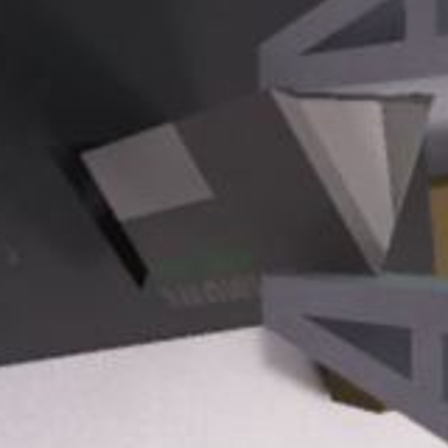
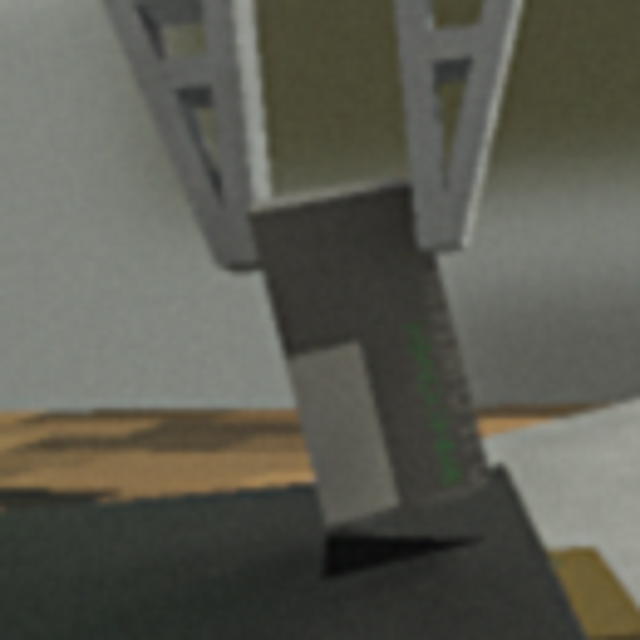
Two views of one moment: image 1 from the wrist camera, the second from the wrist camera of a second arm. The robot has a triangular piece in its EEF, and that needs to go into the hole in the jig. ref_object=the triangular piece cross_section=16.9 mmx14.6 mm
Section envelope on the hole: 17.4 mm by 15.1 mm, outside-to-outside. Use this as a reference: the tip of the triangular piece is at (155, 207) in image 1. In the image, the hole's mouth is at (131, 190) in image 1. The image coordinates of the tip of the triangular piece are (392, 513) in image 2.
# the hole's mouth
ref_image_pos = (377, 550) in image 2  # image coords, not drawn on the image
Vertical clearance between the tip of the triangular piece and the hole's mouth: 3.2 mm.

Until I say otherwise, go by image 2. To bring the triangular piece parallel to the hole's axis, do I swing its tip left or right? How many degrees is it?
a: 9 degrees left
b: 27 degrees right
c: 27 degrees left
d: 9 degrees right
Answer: a
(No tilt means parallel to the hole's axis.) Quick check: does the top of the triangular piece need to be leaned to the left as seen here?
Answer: No.
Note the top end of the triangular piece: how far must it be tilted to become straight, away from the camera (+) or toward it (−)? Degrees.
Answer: -8°
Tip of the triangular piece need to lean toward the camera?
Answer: No
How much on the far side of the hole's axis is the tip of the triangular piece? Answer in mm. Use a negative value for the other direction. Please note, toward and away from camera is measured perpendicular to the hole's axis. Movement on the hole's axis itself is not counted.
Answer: 1
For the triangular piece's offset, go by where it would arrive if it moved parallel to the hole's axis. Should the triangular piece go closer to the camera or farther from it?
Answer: Closer
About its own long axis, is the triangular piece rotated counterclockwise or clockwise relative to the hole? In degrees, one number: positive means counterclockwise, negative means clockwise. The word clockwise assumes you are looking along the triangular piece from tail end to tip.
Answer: -5
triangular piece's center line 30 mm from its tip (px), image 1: (371, 150)
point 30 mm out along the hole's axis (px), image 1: (301, 194)
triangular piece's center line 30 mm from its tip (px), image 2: (313, 198)
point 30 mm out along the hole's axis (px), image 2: (345, 225)
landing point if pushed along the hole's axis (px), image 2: (395, 546)
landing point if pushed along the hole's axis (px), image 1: (140, 206)
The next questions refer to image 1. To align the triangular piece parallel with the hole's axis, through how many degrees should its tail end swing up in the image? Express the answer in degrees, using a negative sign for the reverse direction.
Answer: -10
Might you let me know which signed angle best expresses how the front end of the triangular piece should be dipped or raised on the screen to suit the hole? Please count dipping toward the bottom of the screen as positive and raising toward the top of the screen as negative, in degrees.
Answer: -10°
